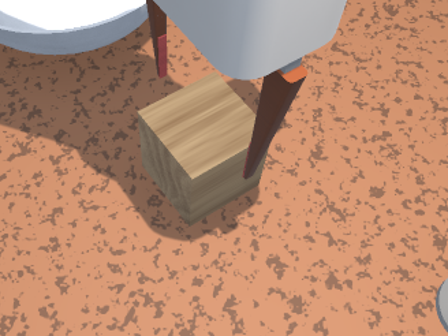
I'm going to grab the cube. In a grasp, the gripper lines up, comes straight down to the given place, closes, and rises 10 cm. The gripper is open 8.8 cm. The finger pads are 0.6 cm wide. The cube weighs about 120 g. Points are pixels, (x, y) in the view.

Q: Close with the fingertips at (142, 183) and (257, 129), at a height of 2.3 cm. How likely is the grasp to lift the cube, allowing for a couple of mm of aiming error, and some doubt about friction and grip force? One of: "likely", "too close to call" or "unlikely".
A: likely
